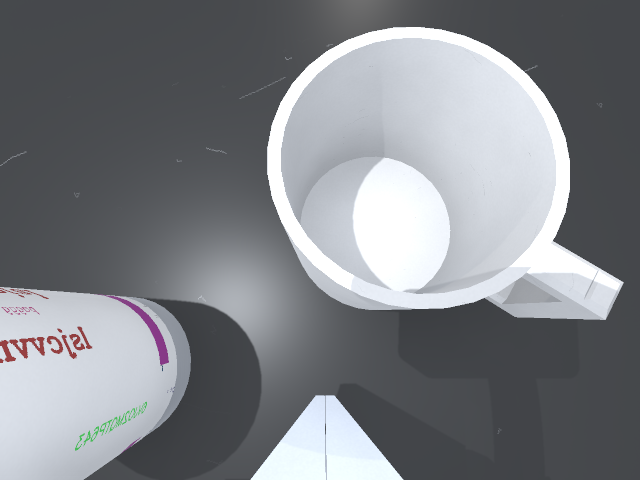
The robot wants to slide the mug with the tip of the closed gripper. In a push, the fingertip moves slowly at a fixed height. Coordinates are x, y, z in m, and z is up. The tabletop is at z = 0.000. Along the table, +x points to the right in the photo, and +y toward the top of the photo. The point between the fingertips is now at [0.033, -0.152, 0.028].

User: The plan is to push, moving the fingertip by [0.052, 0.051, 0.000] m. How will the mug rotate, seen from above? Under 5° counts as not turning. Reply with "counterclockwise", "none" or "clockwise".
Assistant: counterclockwise

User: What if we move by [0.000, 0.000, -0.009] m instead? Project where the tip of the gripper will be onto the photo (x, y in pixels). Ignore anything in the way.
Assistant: [325, 397]

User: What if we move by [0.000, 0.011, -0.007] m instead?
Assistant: [324, 366]
